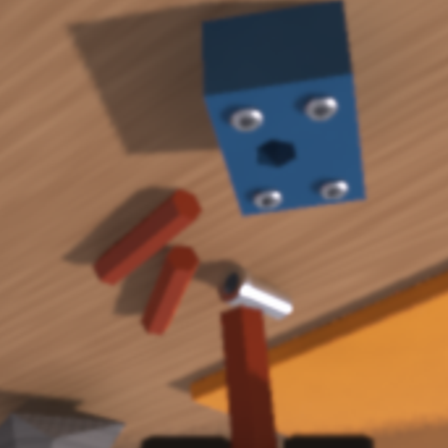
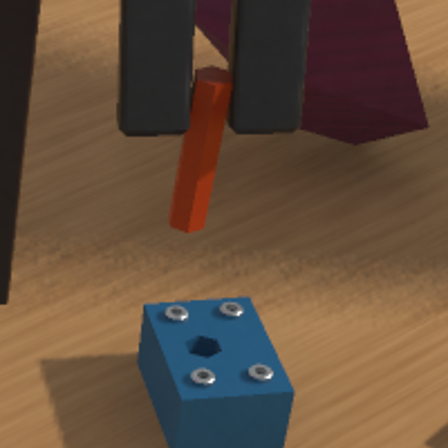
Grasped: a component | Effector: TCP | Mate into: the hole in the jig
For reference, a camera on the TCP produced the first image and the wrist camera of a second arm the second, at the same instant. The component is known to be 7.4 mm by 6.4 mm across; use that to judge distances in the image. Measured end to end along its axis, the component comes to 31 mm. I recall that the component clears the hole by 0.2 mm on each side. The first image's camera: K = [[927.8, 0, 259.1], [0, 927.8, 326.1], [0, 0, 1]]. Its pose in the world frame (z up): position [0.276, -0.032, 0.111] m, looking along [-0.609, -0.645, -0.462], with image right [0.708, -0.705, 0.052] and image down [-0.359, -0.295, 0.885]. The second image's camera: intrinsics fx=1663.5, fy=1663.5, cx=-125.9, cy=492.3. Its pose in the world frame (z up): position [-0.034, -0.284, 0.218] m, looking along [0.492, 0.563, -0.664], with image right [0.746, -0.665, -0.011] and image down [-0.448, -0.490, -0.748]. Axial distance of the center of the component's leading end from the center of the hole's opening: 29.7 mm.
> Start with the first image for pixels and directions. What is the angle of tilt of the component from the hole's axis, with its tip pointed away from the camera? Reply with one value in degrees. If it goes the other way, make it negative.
-1
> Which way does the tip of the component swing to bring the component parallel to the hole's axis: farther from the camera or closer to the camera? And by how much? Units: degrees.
Farther, 1 deg
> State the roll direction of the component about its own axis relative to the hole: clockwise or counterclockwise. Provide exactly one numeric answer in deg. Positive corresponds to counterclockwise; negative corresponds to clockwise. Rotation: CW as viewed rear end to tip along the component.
-10
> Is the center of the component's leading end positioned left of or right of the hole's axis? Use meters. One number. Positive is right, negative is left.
-0.0069
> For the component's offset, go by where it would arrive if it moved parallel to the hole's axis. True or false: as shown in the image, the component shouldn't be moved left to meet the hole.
True
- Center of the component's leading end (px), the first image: [241, 316]
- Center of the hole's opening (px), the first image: [275, 153]
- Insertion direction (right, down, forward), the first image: [-0.05, -0.89, 0.46]
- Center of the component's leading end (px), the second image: [186, 222]
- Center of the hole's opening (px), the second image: [203, 346]
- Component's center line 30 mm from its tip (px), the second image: [213, 81]
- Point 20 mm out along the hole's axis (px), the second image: [215, 263]
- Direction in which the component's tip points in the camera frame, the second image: [-0.03, 0.73, 0.68]
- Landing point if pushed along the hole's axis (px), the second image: [169, 347]
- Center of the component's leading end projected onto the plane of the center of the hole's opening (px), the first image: [233, 158]
